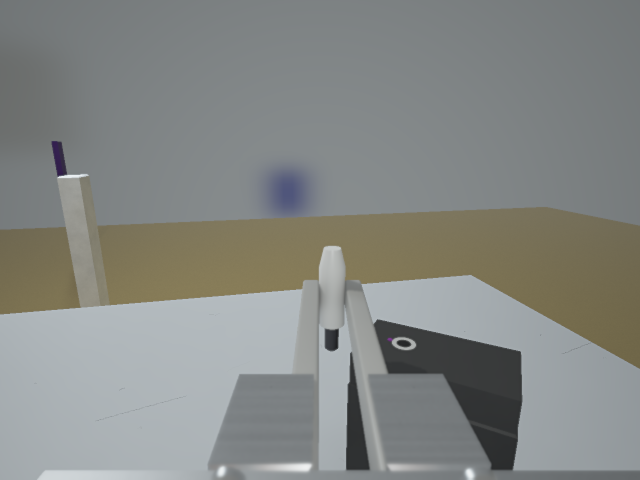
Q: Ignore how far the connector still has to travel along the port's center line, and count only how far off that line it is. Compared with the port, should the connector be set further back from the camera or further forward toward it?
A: Further back
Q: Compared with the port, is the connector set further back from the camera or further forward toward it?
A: Further forward
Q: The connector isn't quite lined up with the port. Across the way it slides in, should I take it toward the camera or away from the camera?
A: away
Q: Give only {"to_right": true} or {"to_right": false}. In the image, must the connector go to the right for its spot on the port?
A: {"to_right": true}
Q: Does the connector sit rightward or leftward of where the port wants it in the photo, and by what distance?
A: Leftward, 28.6 mm
